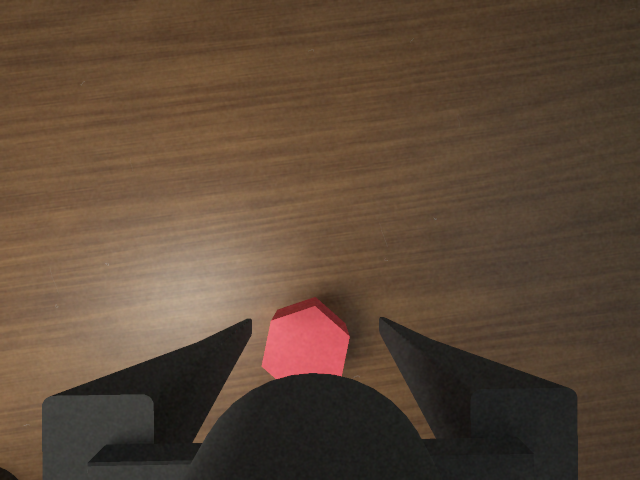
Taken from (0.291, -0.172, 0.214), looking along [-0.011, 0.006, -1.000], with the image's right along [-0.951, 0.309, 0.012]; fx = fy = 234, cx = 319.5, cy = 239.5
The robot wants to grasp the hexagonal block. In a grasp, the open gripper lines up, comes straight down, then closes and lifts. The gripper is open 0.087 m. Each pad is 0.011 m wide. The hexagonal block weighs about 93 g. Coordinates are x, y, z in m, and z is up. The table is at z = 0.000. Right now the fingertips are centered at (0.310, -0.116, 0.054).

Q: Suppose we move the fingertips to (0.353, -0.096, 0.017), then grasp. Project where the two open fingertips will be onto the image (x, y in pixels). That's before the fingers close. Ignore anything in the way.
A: (223, 348) and (327, 347)

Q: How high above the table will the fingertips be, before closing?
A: 0.017 m

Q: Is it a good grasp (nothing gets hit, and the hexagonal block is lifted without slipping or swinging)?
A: No.

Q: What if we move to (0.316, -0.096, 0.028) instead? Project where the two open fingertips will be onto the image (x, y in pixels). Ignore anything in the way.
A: (261, 340) and (371, 339)

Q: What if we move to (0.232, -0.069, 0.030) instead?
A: (373, 340) and (482, 339)

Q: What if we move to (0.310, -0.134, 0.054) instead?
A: (244, 302) and (371, 300)
